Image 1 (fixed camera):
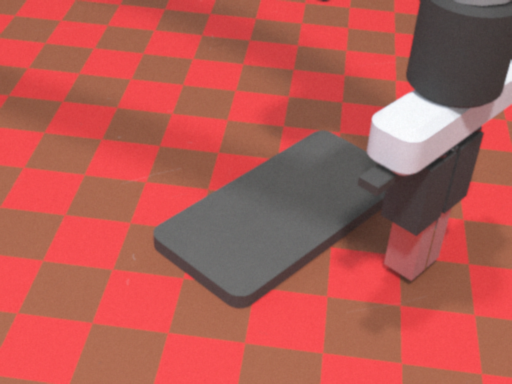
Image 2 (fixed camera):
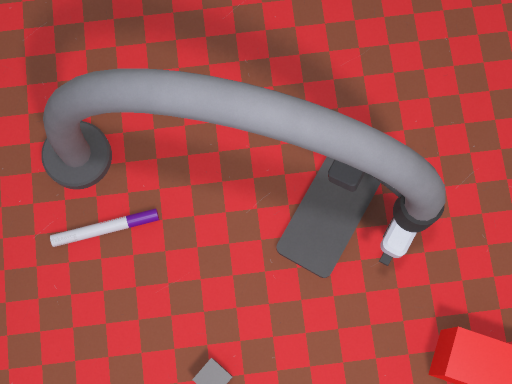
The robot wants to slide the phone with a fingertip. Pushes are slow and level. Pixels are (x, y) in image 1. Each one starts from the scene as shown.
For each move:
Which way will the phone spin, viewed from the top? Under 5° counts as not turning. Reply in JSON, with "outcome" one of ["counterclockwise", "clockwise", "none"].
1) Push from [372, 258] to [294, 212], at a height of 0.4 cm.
{"outcome": "none"}
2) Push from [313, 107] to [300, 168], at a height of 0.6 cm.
{"outcome": "clockwise"}
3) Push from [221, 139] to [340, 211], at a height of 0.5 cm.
{"outcome": "clockwise"}
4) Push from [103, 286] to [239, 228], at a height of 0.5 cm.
{"outcome": "none"}
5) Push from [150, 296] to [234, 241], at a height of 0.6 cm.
{"outcome": "none"}
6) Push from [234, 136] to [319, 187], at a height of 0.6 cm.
{"outcome": "clockwise"}
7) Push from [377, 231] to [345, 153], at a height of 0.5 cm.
{"outcome": "counterclockwise"}
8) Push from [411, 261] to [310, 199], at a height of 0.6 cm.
{"outcome": "counterclockwise"}
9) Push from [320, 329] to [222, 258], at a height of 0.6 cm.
{"outcome": "clockwise"}
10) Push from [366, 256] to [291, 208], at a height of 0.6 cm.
{"outcome": "none"}
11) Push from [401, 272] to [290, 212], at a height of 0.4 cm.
{"outcome": "none"}
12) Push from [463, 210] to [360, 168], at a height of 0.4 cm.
{"outcome": "counterclockwise"}
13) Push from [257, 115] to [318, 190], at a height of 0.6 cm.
{"outcome": "clockwise"}
